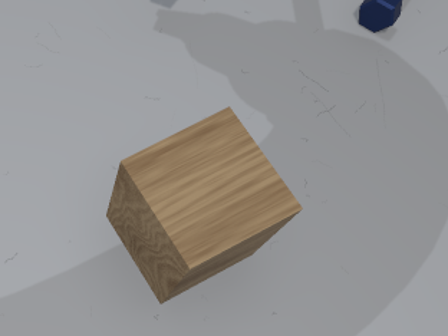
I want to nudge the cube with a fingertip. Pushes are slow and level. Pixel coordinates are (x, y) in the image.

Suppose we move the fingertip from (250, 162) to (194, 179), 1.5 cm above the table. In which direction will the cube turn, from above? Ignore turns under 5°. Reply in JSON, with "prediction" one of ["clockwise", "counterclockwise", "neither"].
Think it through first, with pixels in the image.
In the image, it goes mostly left.
The center of mass is at (192, 212). Projected to the push's height, it's at (185, 223).
The push's line passes above the center of mass.
Pushing left, above the center of mass, turns it counterclockwise.
Answer: {"prediction": "counterclockwise"}
